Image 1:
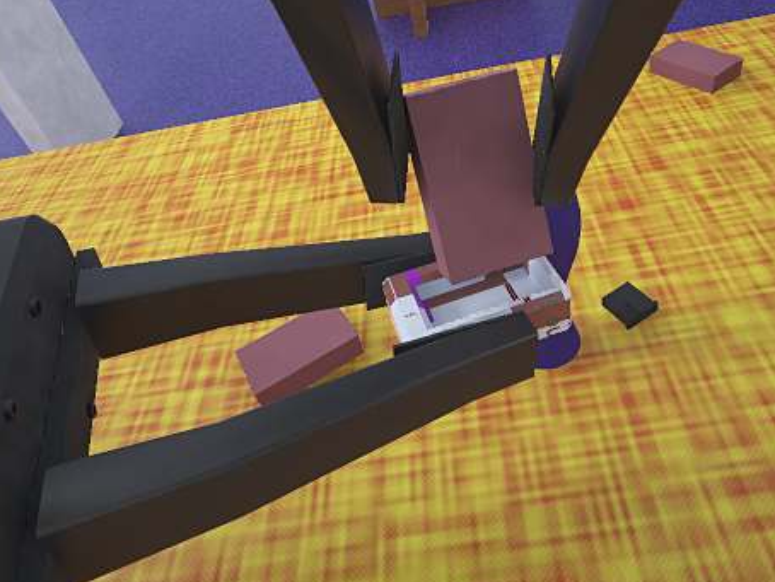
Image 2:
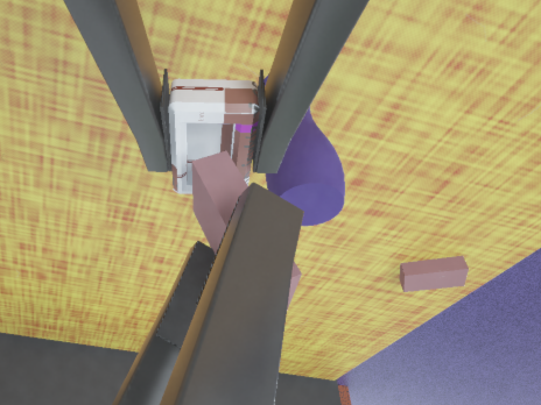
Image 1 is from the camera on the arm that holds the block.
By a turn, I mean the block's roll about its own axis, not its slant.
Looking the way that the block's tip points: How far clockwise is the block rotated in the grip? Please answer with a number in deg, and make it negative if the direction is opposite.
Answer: -17.9
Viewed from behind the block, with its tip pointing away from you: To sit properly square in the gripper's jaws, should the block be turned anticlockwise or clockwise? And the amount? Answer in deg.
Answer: clockwise, 17.9°
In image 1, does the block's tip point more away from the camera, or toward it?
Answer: away
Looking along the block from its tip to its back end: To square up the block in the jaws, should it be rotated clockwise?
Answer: no
